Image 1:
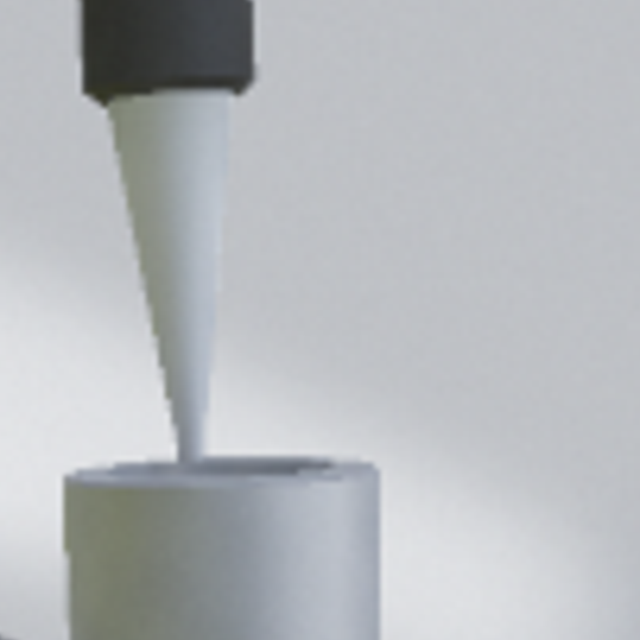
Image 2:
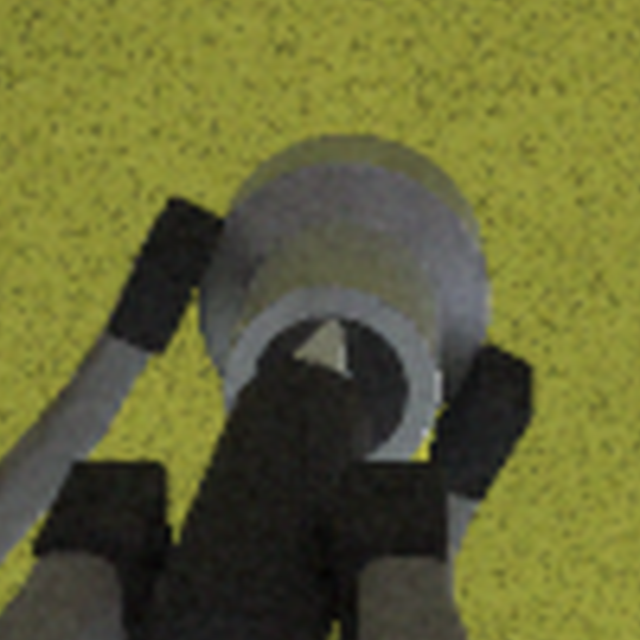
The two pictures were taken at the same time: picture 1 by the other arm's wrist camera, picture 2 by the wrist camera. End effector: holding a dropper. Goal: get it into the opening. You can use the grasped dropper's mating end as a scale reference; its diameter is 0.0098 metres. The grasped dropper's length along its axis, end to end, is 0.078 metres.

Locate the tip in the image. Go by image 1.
x=191, y=459
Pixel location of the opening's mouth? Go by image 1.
x=220, y=468
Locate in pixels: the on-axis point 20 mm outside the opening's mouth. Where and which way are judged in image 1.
x=215, y=201
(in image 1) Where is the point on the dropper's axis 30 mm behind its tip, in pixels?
x=169, y=79
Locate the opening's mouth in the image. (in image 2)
x=329, y=391
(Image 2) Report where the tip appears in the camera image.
x=332, y=327
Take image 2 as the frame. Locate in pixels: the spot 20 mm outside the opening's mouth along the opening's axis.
x=319, y=457
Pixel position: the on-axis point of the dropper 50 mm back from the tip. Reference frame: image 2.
x=272, y=519
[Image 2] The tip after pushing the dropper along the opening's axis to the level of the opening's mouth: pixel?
x=332, y=327
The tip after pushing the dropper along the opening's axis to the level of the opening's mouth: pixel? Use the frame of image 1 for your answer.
x=191, y=462
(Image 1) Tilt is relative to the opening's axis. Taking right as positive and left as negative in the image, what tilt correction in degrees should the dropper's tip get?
-2°
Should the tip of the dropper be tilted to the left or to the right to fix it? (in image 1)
The tip should be tilted to the left.
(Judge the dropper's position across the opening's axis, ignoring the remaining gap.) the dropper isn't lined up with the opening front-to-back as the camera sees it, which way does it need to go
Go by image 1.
forward, toward the camera
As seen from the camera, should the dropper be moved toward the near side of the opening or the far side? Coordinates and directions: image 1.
near
